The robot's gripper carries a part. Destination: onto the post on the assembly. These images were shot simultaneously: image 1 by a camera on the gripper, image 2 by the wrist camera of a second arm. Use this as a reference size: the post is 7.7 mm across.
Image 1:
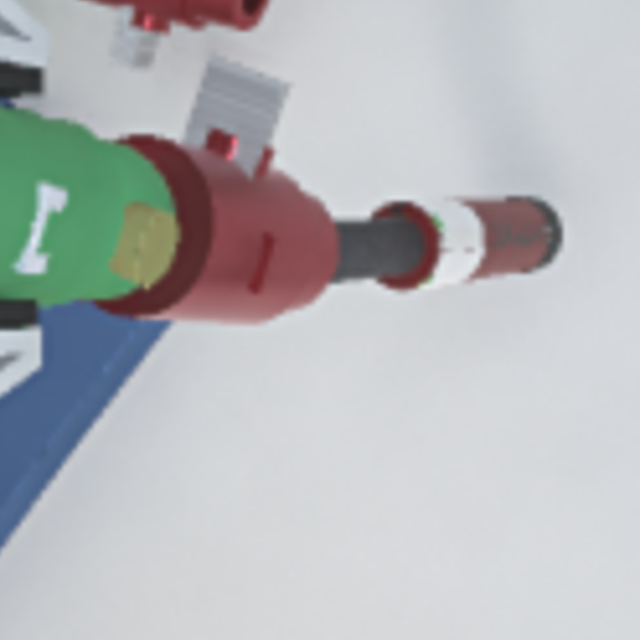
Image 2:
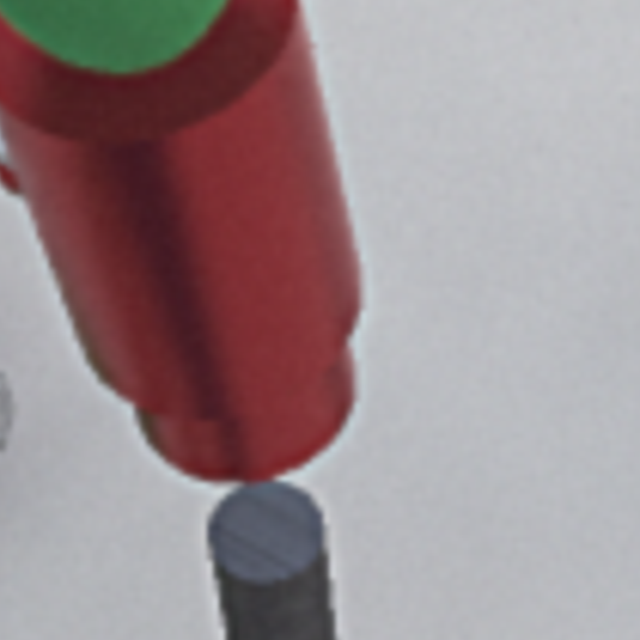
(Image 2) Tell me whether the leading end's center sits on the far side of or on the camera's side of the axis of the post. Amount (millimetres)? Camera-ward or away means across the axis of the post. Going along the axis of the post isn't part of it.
2.7 mm to the far side
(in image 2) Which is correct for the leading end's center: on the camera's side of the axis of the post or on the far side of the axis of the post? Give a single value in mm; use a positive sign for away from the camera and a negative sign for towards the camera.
+2.7
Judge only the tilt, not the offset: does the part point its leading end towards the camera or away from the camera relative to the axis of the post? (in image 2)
Towards
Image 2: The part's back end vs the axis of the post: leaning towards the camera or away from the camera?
Away
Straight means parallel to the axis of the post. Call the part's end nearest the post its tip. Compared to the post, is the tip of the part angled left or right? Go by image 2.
Right.
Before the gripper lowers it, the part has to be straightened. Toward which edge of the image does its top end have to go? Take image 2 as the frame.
Right
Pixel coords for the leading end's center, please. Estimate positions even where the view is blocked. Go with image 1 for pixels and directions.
x=284, y=249
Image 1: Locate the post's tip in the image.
x=309, y=254
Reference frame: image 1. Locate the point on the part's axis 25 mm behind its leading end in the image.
x=180, y=233
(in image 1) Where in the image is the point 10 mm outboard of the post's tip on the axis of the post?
x=273, y=257
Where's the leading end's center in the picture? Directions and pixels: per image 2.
x=246, y=392
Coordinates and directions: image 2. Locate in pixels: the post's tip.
x=266, y=530
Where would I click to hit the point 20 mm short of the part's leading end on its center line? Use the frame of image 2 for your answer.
x=185, y=187
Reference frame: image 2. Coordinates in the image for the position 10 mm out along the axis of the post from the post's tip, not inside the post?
x=254, y=448
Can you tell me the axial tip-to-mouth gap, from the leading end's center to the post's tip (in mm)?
12.2
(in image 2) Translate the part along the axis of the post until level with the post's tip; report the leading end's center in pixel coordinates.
x=261, y=494
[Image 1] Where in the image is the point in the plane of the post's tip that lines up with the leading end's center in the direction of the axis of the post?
x=327, y=245
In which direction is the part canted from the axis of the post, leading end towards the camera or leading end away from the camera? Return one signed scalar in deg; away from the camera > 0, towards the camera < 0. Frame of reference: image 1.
+1
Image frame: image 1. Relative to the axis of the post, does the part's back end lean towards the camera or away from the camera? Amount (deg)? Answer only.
1° towards
